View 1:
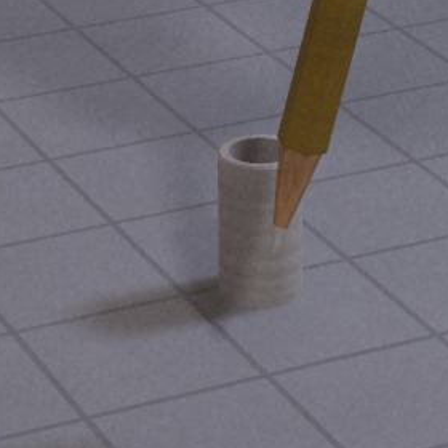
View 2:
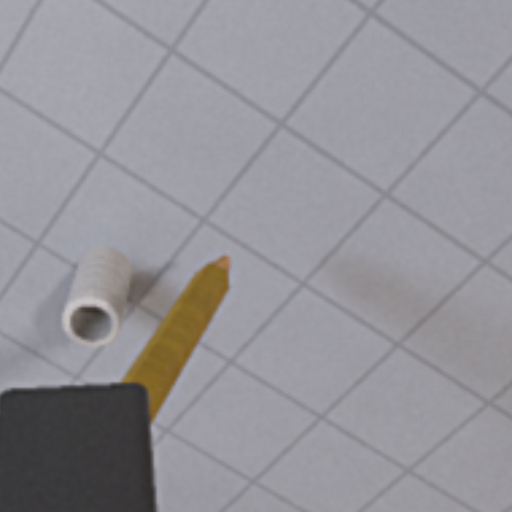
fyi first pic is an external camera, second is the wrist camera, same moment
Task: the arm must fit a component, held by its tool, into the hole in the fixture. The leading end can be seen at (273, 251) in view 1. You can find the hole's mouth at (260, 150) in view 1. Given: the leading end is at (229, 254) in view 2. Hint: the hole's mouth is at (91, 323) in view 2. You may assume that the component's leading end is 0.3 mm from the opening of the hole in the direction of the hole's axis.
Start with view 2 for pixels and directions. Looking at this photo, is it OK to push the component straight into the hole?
Not yet. Swing the component's back end 11.6 degrees to the right and 8.5 degrees further from the camera, pivoting on its leading end. Shift the component 29.6 mm to the left and 25.7 mm further from the camera. Then guide it straight in.
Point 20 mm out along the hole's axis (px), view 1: (260, 40)
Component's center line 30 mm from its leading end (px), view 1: (320, 72)
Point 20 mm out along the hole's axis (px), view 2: (78, 371)
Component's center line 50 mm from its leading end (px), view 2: (175, 339)
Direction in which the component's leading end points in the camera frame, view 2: [0.33, -0.38, 0.87]
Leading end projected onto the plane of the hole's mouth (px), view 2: (229, 253)
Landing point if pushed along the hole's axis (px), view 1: (273, 252)
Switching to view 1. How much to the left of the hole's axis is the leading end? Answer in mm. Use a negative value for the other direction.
-2.2
